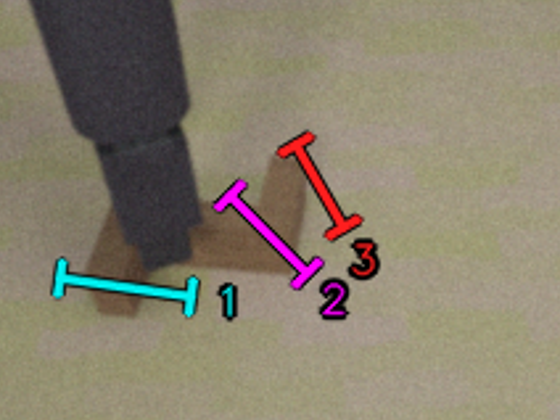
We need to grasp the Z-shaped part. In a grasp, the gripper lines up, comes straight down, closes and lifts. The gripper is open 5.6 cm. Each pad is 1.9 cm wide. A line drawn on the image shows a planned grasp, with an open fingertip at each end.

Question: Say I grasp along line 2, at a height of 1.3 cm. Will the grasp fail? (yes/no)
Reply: no
